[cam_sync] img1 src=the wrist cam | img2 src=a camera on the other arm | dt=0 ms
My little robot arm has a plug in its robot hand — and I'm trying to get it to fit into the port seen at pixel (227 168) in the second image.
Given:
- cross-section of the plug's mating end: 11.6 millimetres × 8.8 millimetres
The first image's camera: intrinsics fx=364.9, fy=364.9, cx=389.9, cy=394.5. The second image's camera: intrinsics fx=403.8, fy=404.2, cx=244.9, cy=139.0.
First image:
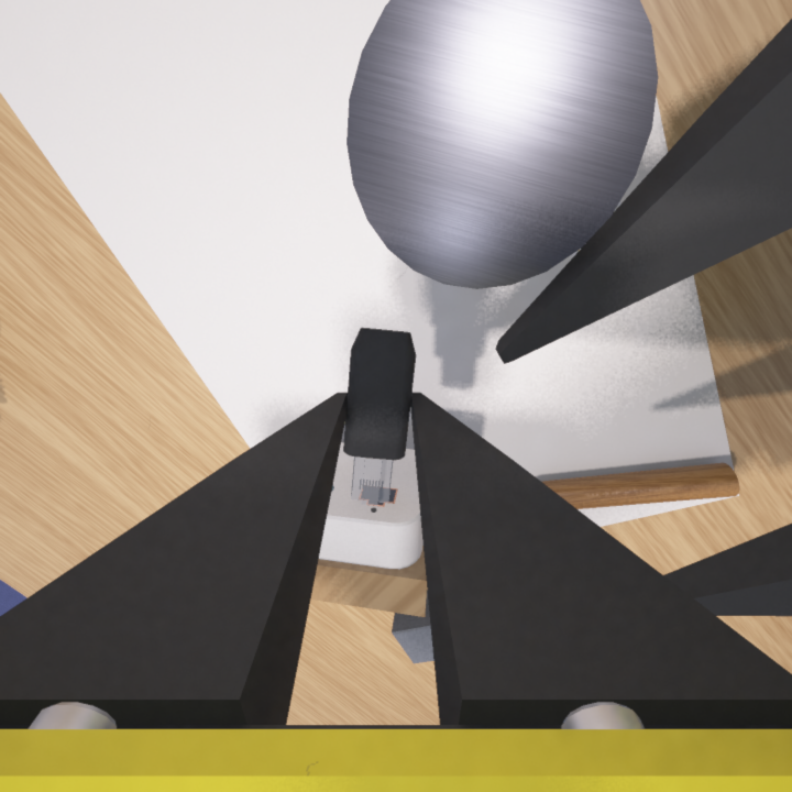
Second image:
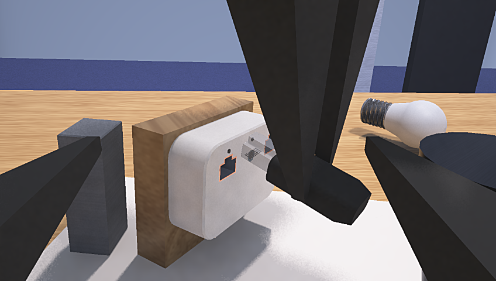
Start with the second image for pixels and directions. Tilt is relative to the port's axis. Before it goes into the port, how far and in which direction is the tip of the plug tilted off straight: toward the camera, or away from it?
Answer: 3° toward the camera
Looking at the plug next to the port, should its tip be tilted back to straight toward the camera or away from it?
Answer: Its tip should be tilted back away from the camera.
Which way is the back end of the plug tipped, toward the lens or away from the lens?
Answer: Away from the lens
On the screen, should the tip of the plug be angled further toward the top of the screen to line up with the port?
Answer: No
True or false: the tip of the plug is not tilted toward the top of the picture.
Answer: False
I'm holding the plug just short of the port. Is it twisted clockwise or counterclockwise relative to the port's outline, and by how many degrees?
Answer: Counterclockwise, 9 degrees.
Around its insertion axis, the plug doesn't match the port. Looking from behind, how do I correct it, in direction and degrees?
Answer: Clockwise by 9°
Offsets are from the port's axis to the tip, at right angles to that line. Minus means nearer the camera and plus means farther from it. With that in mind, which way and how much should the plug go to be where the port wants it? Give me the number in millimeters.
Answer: +6.7 mm
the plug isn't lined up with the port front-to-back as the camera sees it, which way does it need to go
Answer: back, away from the camera
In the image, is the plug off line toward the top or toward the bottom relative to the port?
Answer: Toward the top
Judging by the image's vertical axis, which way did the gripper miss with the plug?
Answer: Up
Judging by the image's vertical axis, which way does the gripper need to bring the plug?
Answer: Down
